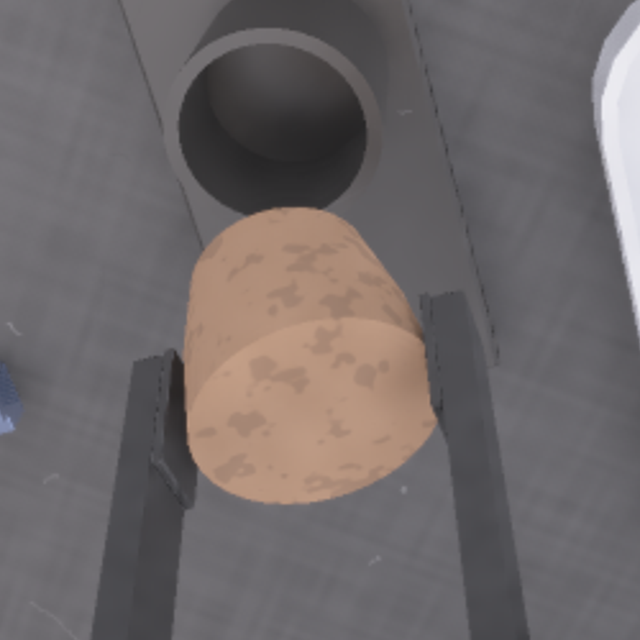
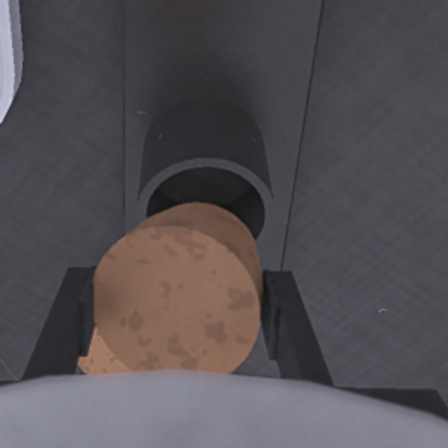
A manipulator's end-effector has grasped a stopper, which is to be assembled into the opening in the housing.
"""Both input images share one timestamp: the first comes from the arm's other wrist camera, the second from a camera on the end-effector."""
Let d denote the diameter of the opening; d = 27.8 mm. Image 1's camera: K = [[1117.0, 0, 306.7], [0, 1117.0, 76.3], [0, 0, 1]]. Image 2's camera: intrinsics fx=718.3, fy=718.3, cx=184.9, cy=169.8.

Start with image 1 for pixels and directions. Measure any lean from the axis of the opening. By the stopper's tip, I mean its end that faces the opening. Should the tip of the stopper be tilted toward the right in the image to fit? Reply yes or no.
yes
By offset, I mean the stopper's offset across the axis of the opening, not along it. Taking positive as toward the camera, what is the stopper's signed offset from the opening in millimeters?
-7.3 mm
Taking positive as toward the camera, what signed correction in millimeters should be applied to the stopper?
+7.3 mm
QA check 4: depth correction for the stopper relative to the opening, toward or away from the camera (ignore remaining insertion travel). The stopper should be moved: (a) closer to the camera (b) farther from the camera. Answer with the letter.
a
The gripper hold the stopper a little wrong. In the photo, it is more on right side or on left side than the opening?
Right side
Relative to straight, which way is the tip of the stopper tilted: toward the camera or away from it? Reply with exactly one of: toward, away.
toward
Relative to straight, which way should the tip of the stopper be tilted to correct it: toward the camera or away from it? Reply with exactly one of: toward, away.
away
